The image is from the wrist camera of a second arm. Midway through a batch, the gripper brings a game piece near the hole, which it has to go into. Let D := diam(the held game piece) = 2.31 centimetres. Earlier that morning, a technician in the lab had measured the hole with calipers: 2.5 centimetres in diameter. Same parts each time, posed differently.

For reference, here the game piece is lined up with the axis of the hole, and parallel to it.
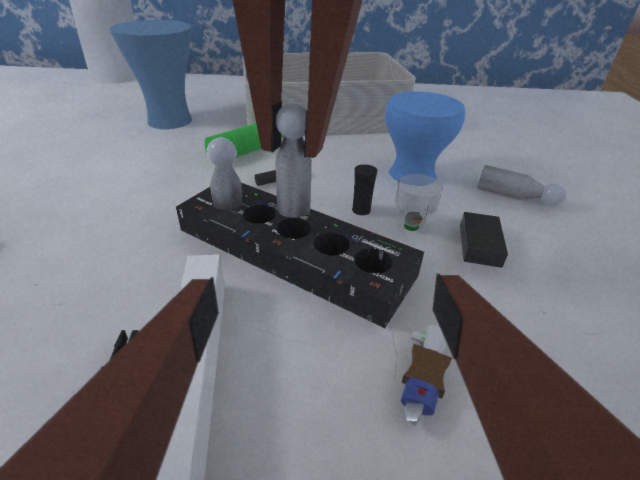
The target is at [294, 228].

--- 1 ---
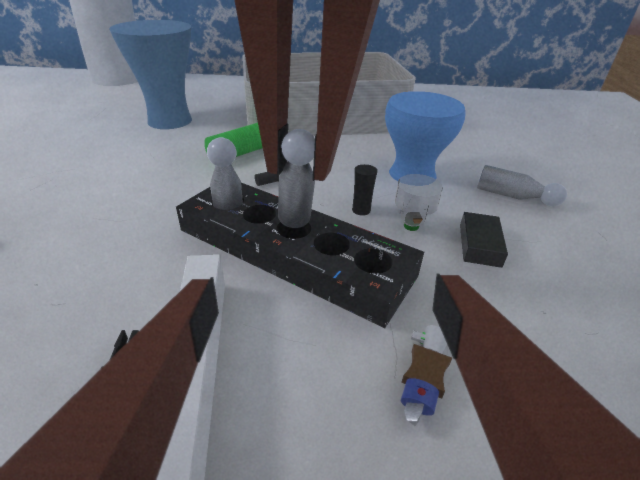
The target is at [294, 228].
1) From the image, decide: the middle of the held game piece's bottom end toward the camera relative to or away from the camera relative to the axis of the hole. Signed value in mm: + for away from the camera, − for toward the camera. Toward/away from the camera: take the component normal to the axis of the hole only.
2
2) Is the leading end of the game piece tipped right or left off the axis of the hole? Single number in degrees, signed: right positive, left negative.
-3.0
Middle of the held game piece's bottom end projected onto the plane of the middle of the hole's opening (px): [294, 226]
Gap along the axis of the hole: 9 mm

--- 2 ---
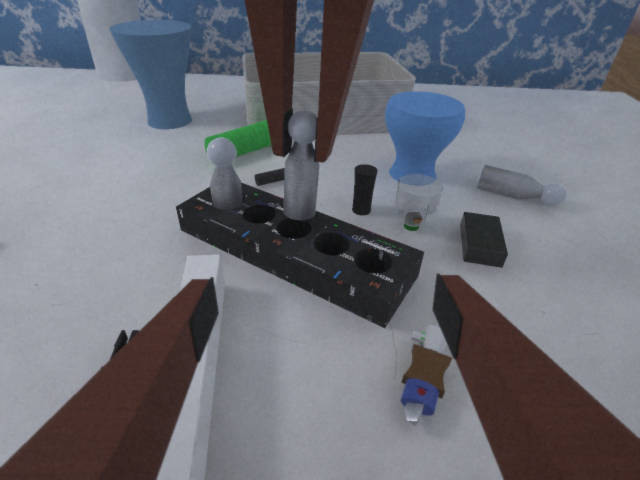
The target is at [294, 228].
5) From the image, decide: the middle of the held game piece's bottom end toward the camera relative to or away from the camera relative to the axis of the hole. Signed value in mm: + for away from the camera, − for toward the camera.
7
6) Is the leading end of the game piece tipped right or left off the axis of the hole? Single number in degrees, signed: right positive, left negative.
-2.8
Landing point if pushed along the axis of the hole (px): [299, 222]
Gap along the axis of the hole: 9 mm

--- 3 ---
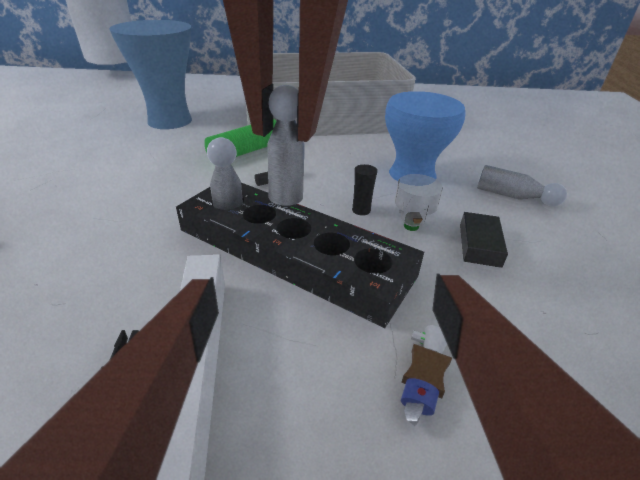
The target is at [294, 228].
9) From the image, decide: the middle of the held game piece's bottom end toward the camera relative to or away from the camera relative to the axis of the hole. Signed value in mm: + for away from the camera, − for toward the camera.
-1
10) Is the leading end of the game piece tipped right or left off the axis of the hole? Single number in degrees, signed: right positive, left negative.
-1.2
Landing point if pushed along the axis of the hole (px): [286, 229]
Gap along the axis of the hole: 26 mm

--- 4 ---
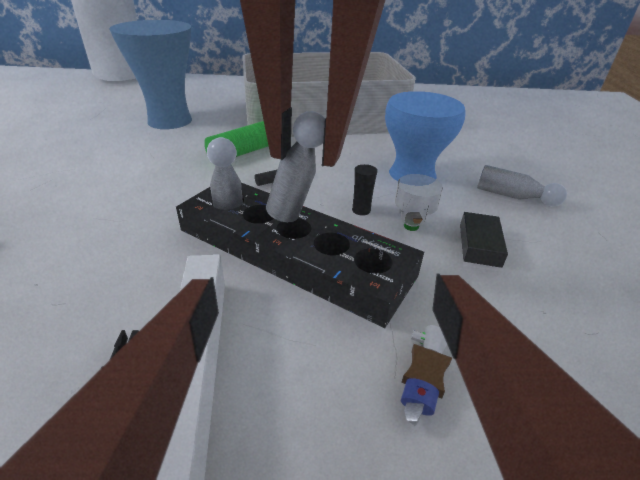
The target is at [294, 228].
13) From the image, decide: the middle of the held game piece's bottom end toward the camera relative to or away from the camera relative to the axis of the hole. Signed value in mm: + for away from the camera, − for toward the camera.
-6
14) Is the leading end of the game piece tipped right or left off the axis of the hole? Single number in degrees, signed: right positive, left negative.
-16.5
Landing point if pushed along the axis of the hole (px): [283, 233]
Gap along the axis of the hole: 18 mm

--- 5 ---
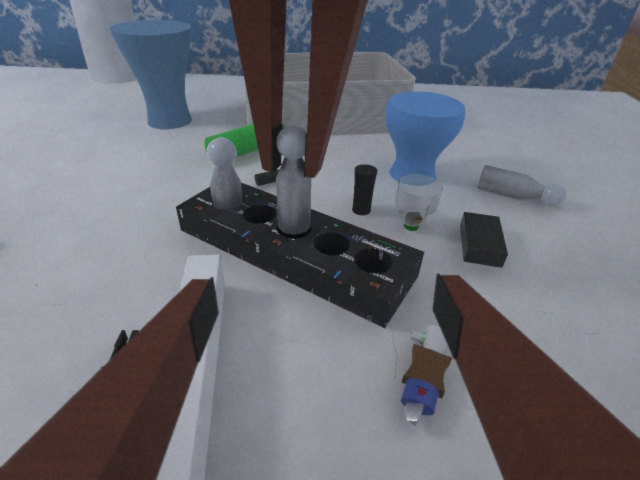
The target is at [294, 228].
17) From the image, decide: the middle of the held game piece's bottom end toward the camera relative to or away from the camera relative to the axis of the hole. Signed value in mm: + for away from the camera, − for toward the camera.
-1
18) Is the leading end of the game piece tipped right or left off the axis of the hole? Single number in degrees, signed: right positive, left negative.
0.2
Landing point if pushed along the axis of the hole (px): [294, 228]
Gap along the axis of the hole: 3 mm

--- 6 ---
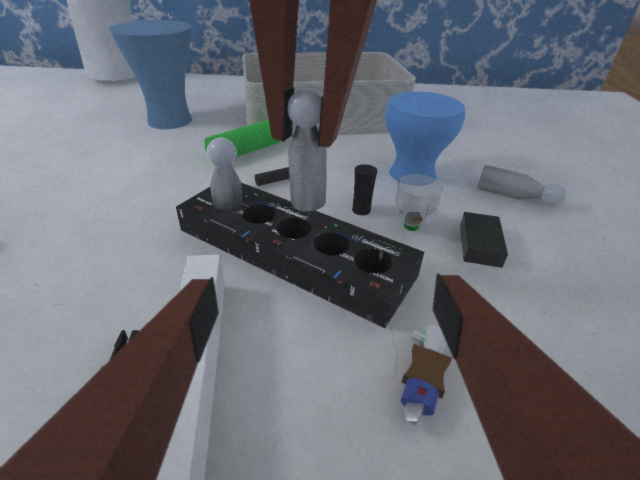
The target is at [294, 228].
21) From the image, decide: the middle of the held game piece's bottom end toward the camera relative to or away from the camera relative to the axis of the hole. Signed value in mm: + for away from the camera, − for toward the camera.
-9
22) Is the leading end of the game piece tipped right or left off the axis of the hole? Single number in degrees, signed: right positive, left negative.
2.3
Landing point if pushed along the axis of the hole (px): [307, 235]
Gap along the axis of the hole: 28 mm

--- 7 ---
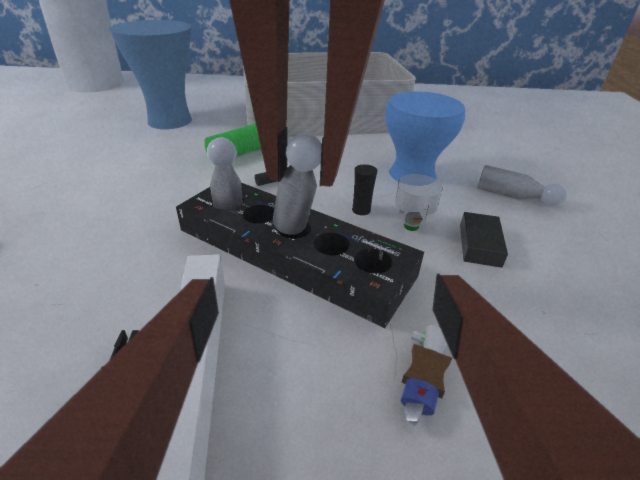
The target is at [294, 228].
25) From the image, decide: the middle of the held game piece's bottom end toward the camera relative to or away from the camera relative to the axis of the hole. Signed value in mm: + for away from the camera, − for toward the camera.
-10
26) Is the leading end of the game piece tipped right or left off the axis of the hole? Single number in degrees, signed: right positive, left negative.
-8.3
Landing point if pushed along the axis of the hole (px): [290, 236]
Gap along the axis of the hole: 13 mm
